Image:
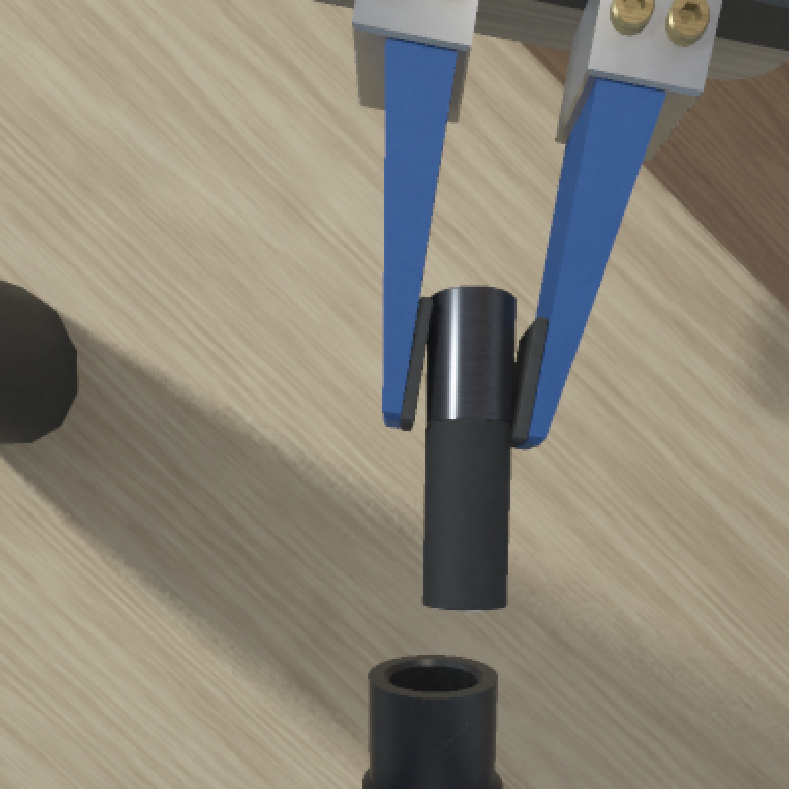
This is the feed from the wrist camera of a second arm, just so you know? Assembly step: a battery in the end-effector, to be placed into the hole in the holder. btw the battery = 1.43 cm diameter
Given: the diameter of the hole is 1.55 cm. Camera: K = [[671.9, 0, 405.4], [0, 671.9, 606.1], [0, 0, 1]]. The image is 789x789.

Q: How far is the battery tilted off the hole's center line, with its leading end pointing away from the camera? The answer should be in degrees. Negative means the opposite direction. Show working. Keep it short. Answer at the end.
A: If it were straight, the battery would be seen about 76° from end-on
It's seen about 84° from end-on
Its tail end leans 84 - 76 = 8° further from the camera, so its leading end points nearer to the camera
Answer: -8
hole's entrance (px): [433, 674]
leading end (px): [464, 606]
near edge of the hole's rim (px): [432, 690]
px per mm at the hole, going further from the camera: 1.9
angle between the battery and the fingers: 9°

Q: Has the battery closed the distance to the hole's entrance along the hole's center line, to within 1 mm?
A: no
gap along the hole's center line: 12.4 mm
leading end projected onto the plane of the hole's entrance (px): [462, 675]
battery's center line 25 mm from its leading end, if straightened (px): [467, 455]
